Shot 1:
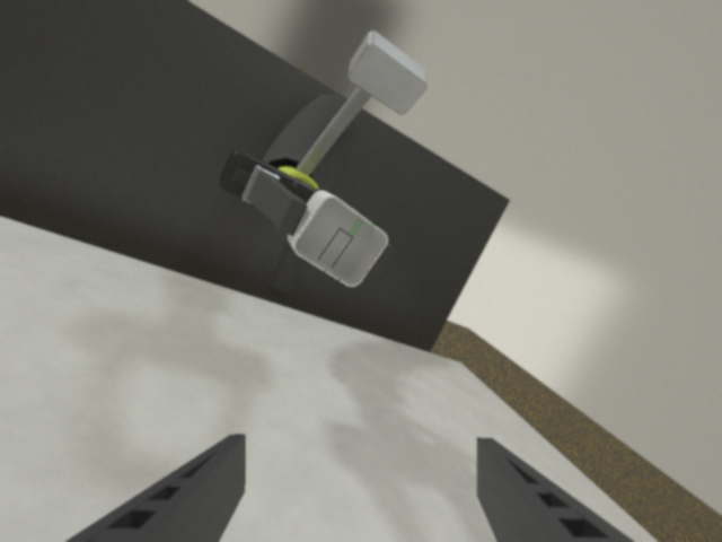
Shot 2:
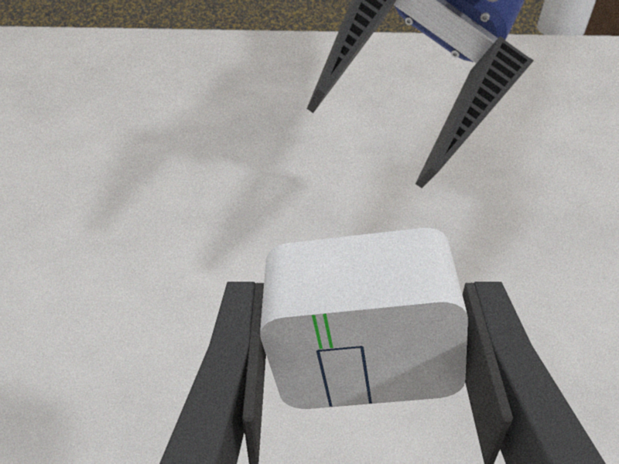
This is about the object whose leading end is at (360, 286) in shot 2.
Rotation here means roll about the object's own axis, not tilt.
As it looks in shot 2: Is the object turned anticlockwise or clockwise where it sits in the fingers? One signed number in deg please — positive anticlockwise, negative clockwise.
9
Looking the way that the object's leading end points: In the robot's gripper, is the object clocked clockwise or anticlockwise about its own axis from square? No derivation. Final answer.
Anticlockwise
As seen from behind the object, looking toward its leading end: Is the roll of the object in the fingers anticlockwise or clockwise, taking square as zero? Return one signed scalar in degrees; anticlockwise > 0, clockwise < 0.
9
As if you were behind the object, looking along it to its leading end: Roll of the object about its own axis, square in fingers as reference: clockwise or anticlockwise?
Anticlockwise
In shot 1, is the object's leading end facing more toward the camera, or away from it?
Toward
